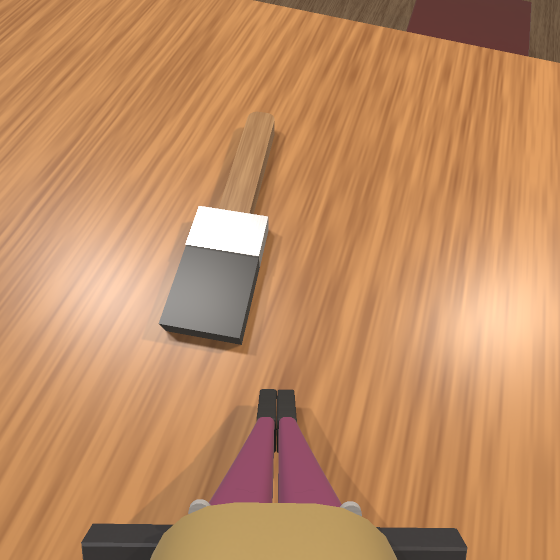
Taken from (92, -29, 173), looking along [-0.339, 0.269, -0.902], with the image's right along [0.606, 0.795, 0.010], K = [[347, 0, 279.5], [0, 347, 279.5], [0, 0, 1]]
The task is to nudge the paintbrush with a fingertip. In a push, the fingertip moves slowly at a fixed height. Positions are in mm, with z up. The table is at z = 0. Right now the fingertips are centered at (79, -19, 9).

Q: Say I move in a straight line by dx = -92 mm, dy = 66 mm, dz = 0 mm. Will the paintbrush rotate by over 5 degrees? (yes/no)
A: no

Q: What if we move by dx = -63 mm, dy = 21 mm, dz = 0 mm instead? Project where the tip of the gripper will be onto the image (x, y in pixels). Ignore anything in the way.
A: (236, 277)

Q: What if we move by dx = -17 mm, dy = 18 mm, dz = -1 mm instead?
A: (285, 349)

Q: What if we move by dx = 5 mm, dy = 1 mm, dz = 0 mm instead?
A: (285, 412)

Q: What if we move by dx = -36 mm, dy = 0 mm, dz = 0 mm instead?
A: (232, 342)
